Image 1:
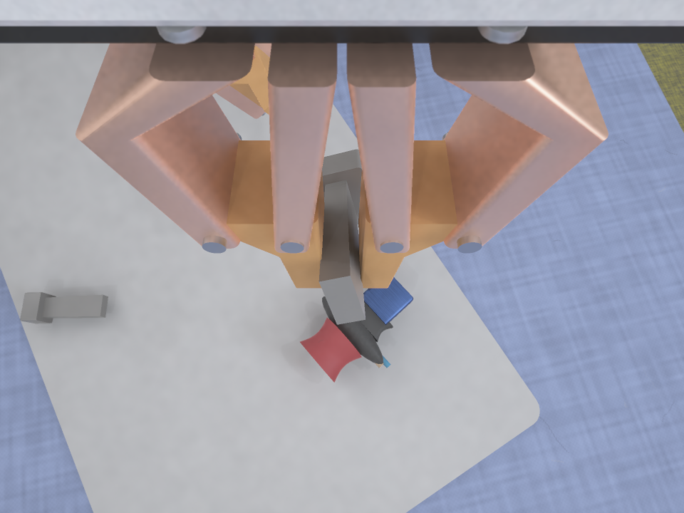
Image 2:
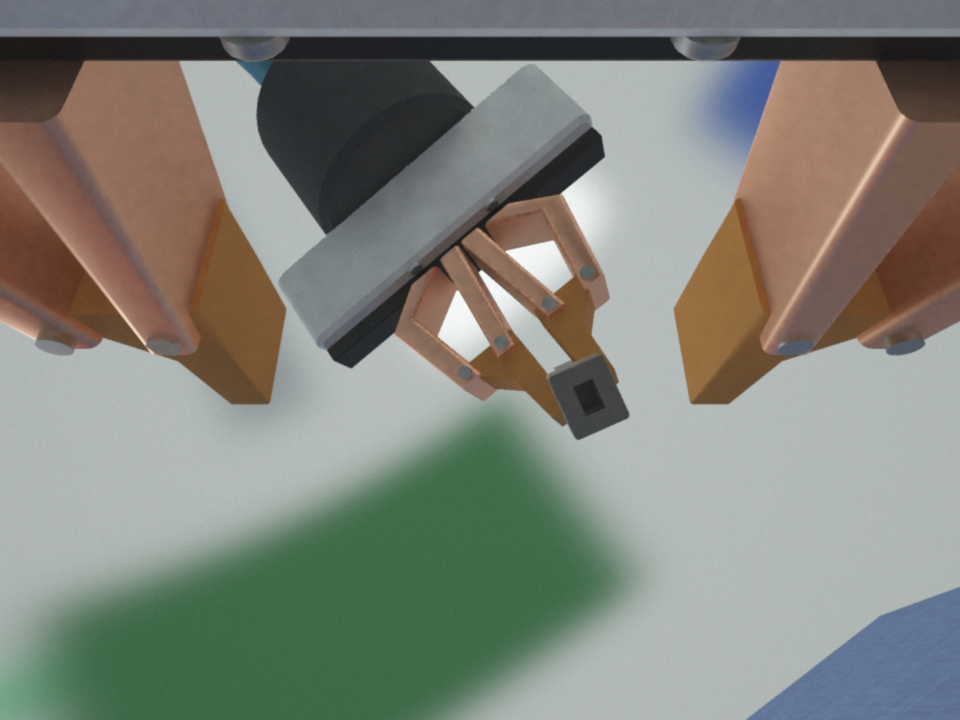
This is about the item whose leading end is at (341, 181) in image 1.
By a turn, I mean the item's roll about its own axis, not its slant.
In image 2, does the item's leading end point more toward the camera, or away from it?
Toward

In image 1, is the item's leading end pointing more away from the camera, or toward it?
Away

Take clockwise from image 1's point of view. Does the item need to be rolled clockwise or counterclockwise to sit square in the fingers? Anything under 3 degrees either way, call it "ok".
Clockwise

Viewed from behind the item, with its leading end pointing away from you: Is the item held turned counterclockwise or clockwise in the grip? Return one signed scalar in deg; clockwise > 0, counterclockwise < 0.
-15

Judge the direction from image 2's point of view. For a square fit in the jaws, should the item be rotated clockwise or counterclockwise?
Counterclockwise

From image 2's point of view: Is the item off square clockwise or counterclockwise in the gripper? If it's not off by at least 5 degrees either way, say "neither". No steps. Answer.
Clockwise
